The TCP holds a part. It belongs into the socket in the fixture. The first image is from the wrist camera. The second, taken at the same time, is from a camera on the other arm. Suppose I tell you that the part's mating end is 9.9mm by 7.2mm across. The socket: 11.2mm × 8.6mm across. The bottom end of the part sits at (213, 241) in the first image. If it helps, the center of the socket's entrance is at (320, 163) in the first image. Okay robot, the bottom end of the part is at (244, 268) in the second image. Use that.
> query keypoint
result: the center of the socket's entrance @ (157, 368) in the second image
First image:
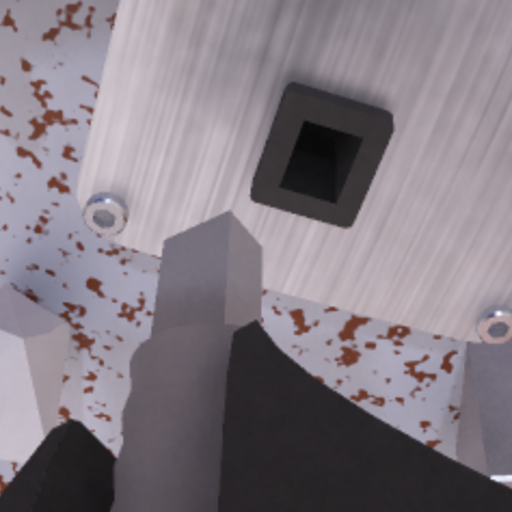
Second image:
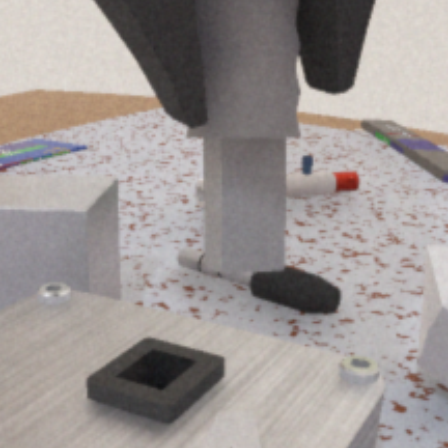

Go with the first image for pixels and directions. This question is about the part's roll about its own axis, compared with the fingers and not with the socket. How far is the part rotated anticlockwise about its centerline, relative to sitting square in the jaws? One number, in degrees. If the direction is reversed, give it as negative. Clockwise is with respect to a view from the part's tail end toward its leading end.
2
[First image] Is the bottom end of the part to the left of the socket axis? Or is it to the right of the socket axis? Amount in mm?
12.8 mm left
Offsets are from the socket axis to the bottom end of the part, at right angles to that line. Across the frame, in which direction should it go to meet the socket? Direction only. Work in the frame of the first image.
right
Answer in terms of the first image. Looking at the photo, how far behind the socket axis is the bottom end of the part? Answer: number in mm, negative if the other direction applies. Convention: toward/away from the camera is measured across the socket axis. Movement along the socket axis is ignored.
2.6
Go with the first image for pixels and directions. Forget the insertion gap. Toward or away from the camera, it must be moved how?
Toward the camera
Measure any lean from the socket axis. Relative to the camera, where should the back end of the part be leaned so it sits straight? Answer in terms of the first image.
Toward the camera
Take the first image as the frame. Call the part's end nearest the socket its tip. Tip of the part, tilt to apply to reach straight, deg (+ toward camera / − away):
-9°
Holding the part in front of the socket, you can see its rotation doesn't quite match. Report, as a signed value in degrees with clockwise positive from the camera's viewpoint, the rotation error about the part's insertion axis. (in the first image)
+41 degrees
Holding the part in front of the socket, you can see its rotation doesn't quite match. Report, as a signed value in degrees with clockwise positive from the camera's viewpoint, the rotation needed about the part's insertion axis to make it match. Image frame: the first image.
-41 degrees
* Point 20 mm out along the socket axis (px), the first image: (319, 247)
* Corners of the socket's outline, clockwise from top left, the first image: (304, 120), (363, 138), (336, 204), (278, 187)
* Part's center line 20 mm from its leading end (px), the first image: (202, 372)
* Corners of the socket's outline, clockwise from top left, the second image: (114, 376), (153, 348), (198, 361), (161, 390)
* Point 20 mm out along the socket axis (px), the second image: (156, 248)
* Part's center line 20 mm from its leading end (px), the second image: (243, 131)
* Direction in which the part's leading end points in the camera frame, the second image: [0.02, 0.95, 0.30]
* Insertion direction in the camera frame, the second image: [0.01, 0.89, 0.46]
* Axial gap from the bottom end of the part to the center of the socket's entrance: 17.5 mm
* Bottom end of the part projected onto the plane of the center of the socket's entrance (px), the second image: (239, 373)
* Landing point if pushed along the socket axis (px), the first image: (227, 170)
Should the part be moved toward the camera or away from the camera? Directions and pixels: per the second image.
away from the camera
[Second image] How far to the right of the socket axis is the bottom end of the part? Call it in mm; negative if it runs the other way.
13.0
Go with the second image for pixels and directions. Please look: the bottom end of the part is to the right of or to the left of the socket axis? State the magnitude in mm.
13.0 mm right
